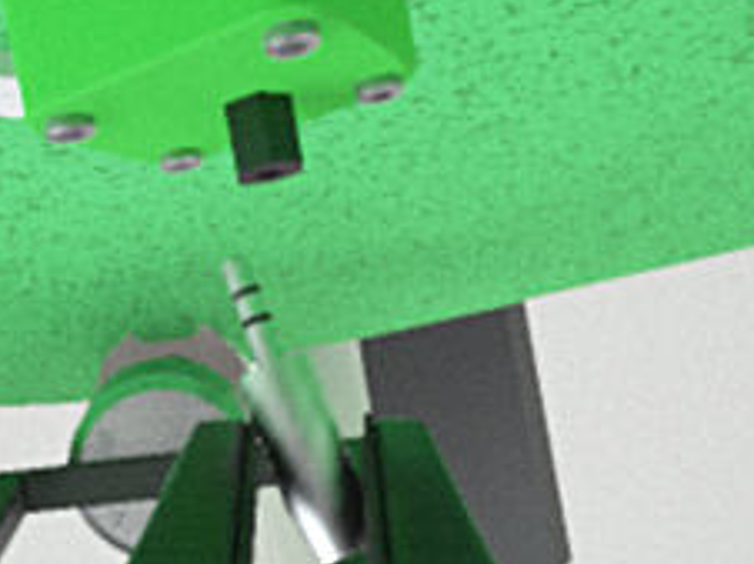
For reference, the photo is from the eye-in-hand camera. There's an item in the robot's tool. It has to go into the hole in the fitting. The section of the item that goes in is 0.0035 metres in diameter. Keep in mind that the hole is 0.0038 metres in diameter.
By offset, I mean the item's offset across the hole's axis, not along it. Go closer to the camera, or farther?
Farther.

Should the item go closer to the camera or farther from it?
Farther

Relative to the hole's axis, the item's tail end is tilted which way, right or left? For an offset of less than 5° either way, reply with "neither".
Right

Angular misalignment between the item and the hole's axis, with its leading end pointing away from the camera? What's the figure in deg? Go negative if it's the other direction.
7

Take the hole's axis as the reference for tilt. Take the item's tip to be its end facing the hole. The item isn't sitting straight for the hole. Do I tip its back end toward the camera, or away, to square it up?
Away

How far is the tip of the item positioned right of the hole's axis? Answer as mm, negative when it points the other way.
-6.2

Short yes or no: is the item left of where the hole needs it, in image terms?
Yes
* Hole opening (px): (270, 173)
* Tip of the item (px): (233, 258)
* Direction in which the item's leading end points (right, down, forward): [-0.35, -0.93, 0.11]
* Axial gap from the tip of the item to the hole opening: 10.8 mm
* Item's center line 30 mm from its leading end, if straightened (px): (279, 510)
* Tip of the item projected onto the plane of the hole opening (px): (216, 167)
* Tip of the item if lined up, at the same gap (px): (286, 259)
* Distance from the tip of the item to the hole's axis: 9.5 mm
